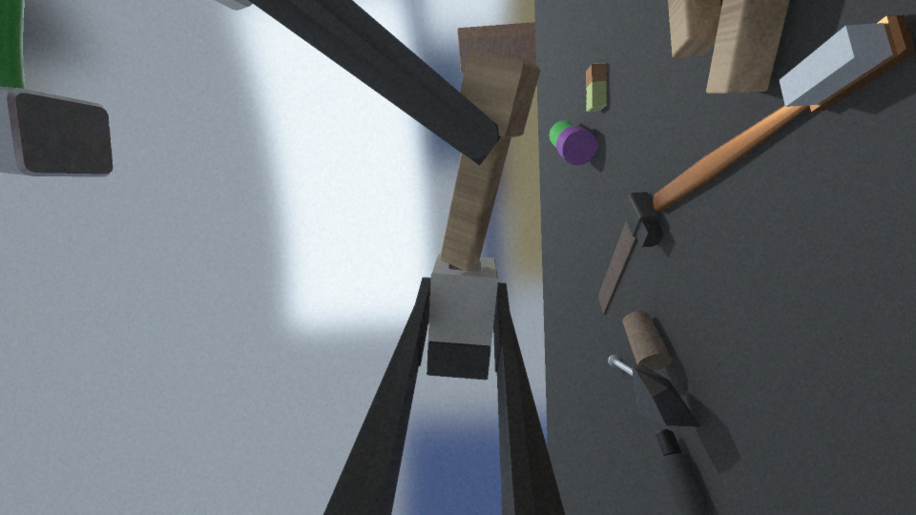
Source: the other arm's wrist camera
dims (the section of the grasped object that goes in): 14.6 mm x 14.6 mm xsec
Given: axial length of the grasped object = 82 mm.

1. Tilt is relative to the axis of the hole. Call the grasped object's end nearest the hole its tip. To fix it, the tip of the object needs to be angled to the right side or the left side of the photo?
It needs to be angled to the right side.
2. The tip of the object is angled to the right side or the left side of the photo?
It is angled to the left side.
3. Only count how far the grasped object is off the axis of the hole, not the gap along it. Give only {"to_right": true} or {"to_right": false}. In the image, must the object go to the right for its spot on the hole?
{"to_right": true}
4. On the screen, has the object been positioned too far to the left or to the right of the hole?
It has been positioned too far to the left.
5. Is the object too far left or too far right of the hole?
left
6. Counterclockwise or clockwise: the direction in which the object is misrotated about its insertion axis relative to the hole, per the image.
clockwise
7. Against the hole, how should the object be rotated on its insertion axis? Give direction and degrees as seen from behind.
Anticlockwise 24°
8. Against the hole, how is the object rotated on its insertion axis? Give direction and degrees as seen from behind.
Clockwise 24°
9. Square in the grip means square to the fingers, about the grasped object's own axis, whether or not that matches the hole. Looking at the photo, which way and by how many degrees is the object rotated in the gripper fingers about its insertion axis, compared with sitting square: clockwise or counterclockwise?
clockwise, 21°
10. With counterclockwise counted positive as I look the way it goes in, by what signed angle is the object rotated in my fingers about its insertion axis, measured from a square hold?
-21°
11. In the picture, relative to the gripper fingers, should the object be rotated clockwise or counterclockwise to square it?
It should be rotated counterclockwise.
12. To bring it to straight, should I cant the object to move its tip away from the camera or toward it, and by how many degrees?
Tip toward the camera, 9°
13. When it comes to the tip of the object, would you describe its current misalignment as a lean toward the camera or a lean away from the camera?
Away
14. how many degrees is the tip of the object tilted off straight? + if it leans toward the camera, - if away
-9°
